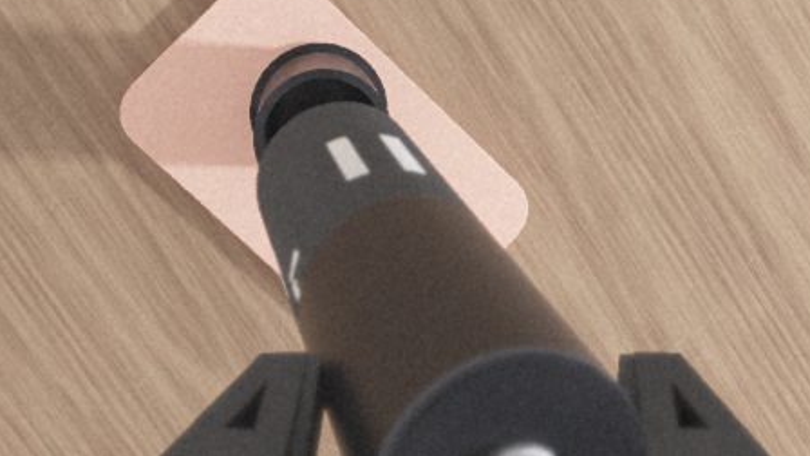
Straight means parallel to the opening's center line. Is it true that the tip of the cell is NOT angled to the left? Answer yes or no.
no

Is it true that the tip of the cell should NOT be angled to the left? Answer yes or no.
yes

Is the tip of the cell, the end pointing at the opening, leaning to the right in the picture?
No

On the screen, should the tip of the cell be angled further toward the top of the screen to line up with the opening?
No

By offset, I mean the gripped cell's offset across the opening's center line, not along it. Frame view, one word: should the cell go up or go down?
down
